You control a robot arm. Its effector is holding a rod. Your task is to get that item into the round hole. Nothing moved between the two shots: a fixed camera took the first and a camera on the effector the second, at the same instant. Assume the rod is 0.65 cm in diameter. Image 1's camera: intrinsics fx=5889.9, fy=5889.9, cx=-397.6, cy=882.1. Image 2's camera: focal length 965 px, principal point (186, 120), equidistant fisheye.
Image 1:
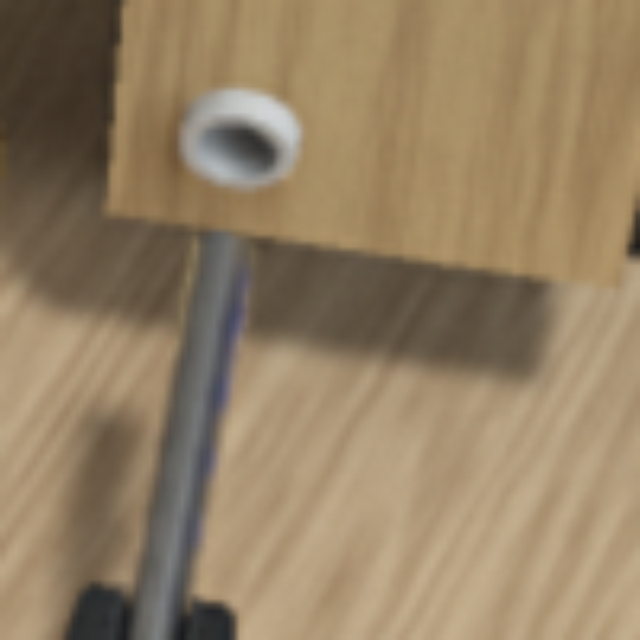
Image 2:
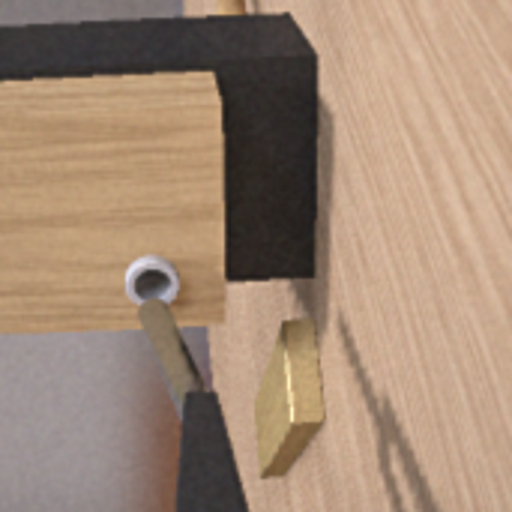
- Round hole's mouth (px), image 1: (236, 151)
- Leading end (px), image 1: (225, 244)
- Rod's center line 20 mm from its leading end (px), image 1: (192, 427)
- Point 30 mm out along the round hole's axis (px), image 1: (190, 389)
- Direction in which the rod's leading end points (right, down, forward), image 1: [0.20, -0.92, 0.35]
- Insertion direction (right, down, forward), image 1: [0.20, -0.83, 0.52]
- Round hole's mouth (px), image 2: (152, 285)
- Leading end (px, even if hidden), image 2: (152, 310)
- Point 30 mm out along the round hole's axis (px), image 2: (155, 362)
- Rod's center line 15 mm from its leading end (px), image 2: (169, 349)
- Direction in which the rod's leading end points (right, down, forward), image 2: [-0.24, -0.32, 0.92]
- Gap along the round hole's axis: 12 mm
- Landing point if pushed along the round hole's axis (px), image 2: (151, 282)
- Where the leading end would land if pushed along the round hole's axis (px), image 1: (244, 151)

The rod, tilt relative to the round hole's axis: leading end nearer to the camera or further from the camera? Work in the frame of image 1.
Nearer
